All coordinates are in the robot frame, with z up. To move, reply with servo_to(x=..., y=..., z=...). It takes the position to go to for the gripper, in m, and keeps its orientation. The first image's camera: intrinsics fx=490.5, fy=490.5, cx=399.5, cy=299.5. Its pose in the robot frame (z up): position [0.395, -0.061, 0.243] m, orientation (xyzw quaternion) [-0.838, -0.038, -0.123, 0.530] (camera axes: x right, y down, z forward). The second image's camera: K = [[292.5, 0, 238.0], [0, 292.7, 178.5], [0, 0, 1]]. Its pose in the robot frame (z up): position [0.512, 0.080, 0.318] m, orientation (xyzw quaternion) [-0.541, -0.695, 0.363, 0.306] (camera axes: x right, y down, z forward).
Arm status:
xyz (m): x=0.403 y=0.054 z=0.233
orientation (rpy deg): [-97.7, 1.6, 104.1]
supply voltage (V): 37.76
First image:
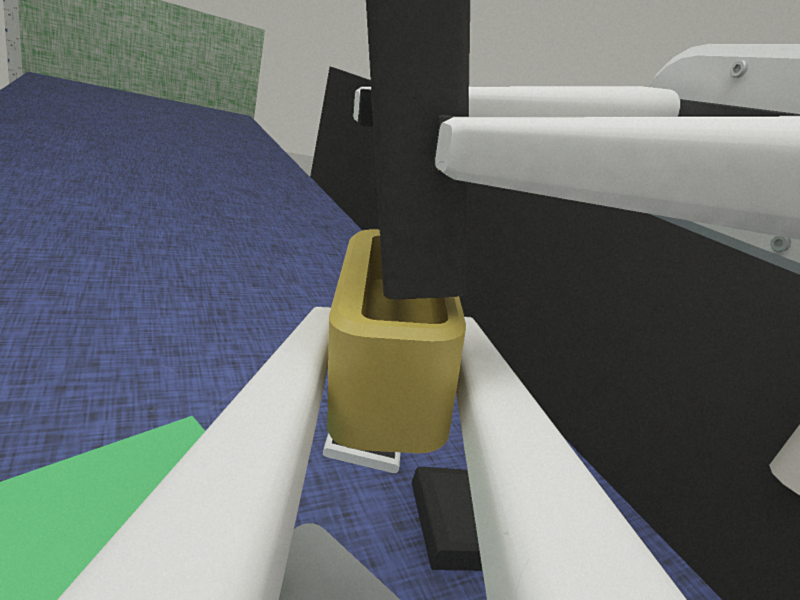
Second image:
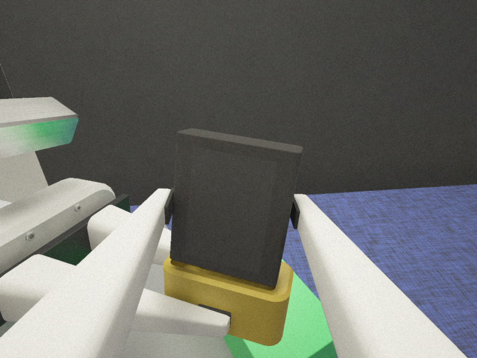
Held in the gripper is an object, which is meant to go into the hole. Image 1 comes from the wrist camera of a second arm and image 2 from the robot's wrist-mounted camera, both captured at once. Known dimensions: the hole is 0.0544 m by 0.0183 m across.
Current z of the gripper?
0.233 m
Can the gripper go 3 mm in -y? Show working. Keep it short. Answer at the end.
Now at x=0.403 y=0.054 z=0.233
Move by x=0.000 y=-0.003 z=0.000
x: 0.403 + 0.000 = 0.403
y: 0.054 - 0.003 = 0.051
z: 0.233 + 0.000 = 0.233
So: servo_to(x=0.403, y=0.051, z=0.233)
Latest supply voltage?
37.76 V
